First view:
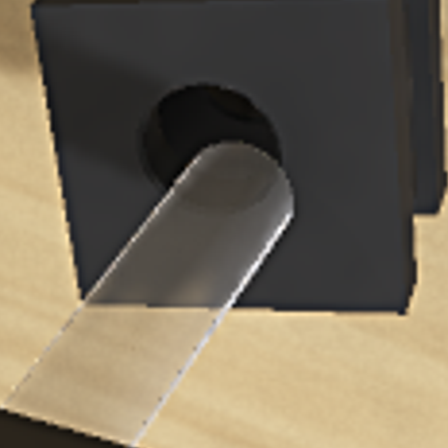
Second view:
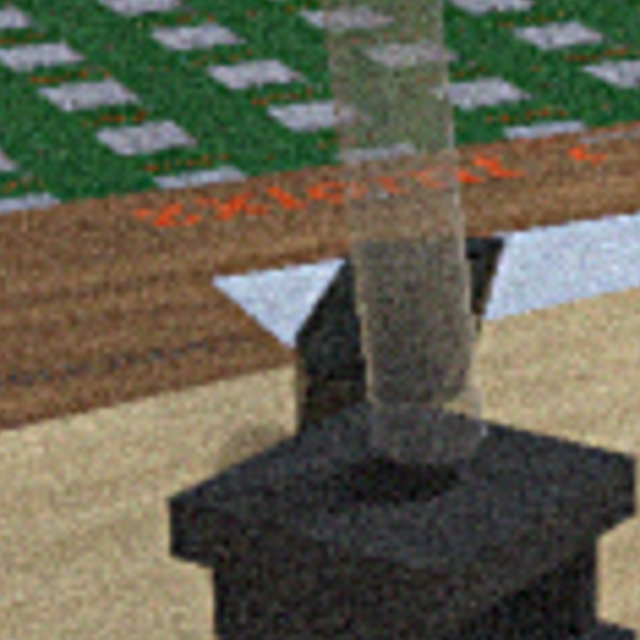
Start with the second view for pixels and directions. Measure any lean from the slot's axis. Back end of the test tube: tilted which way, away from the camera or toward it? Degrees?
Toward the camera, 6°
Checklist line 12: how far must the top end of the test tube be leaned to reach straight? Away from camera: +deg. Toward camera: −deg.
6°
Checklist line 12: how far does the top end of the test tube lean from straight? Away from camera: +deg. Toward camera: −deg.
-6°
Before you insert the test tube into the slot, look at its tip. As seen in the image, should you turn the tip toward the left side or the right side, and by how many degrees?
The left side, 4 degrees
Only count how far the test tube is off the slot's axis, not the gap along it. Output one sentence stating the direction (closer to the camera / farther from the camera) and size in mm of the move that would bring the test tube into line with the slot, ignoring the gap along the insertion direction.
Move it 1.6 mm closer to the camera.
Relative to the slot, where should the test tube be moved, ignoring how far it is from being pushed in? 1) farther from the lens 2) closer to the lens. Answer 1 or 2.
2
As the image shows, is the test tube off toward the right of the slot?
Yes
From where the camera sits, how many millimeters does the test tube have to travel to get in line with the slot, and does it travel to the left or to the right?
4.5 mm, to the left
